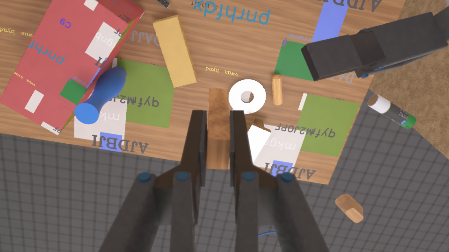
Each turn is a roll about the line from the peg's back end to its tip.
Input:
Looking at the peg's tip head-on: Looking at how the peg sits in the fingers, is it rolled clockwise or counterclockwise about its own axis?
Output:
counterclockwise
